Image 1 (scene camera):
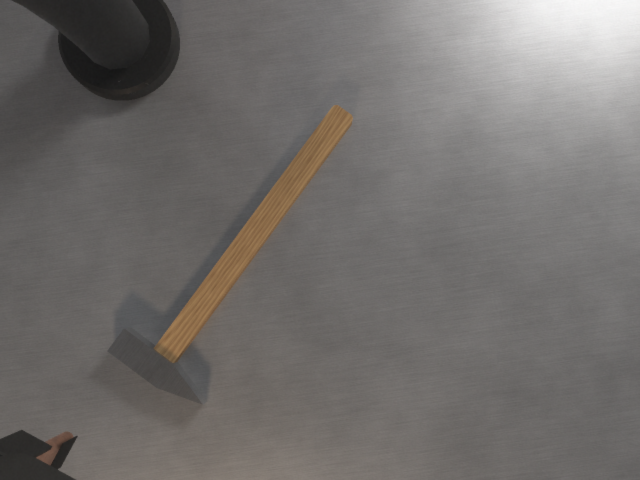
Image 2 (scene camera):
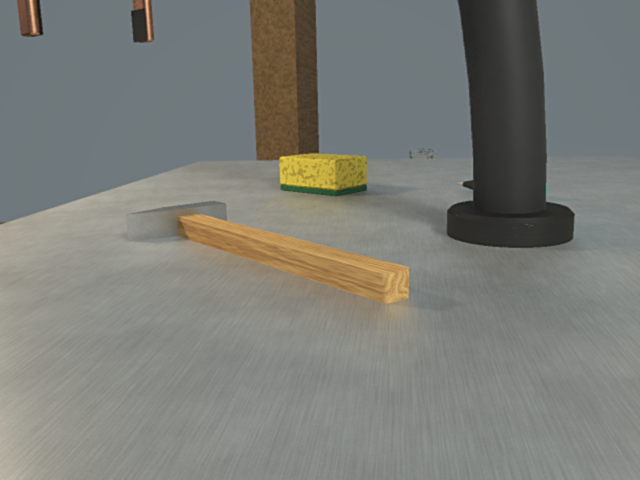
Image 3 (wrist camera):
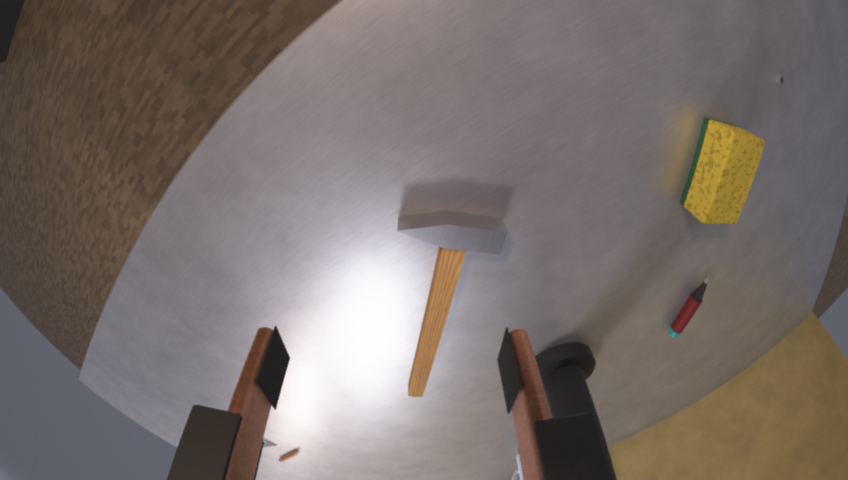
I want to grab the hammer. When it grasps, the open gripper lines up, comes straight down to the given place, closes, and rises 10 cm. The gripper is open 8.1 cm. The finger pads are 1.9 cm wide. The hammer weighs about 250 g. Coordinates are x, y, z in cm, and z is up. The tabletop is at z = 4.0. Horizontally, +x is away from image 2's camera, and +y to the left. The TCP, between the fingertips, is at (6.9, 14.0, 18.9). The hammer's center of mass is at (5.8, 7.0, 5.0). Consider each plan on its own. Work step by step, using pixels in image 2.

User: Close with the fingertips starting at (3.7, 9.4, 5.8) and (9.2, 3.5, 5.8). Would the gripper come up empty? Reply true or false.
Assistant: Open fingertips: (156, 218) and (245, 204)
Their height above the table: 1.8 cm
Way in: clear.
The fingers overlap it by 0.3 cm from their tips.
They meet a corner or a slope.
That's too steep for friction to hold.
Answer: true

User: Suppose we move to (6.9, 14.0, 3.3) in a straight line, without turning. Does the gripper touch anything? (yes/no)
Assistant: Path of the gripper's tip: (91, 39) to (111, 243)
Height above the table: 14.9 cm to -0.7 cm
After 15.0 cm, a finger hits the table at (149, 226).
Answer: yes

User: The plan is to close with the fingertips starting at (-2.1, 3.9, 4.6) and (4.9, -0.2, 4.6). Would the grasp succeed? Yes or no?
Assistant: Open fingertips: (220, 250) and (289, 228)
Their height above the table: 0.6 cm
Way in: clear.
The fingers overlap it by 0.9 cm from their tips.
Width at the pads: 2.2 cm
Once gripped, the pads press on it head-on.
Weight: about 250 g
Center of mass: (196, 223), 7.2 cm horizontally from the middle of where it's gripped
The pads can hold that.
Answer: Yes

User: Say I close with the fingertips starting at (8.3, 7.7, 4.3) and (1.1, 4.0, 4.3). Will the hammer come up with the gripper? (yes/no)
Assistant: Open fingertips: (193, 225) and (226, 244)
Their height above the table: 0.3 cm
Way in: a finger hits the hammer at (180, 206).
Answer: no

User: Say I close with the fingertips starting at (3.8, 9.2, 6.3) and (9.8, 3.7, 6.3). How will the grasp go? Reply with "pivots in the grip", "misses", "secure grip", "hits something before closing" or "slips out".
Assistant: Open fingertips: (159, 212) and (243, 198)
Their height above the table: 2.3 cm
Way in: clear.
Between the pads: nothing. They close 0.2 cm short of it.
Answer: misses
